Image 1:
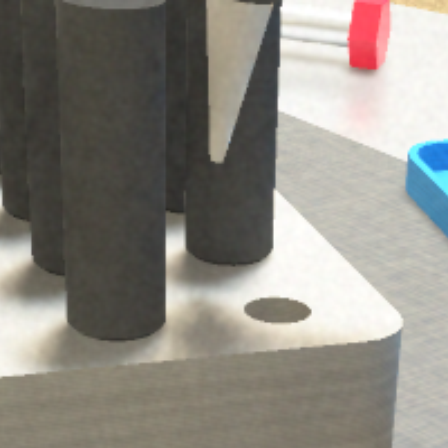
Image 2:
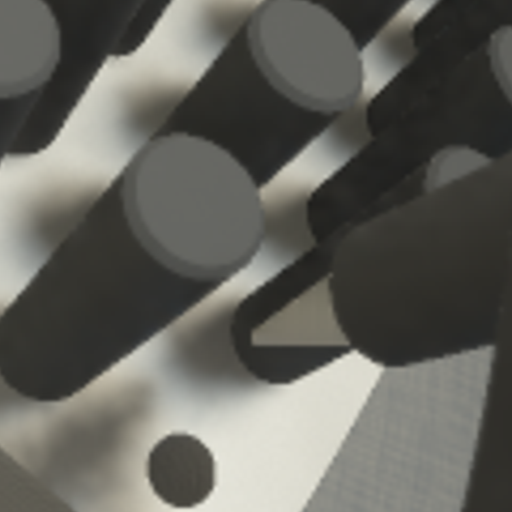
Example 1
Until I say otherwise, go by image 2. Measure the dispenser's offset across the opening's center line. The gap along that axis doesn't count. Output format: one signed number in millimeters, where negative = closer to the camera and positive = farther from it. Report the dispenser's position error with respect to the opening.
6.9

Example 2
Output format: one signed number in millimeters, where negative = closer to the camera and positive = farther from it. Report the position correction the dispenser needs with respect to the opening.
-6.9

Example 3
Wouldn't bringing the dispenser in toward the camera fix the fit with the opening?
Yes

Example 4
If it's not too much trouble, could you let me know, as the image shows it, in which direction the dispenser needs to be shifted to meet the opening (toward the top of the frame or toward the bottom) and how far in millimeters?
Toward the bottom of the frame, 11.5 mm

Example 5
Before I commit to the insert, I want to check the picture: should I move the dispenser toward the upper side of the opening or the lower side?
Move it toward the lower side in the picture.

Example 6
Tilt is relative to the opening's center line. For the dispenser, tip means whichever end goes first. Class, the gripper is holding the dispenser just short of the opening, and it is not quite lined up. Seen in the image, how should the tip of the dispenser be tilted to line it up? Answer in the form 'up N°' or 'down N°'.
down 7°

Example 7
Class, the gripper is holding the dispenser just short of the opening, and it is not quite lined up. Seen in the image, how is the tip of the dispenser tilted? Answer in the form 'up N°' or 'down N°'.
up 7°

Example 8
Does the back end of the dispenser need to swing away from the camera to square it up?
Yes

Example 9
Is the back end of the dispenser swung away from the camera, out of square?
No

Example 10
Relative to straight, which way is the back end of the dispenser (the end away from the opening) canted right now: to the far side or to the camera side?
Camera side
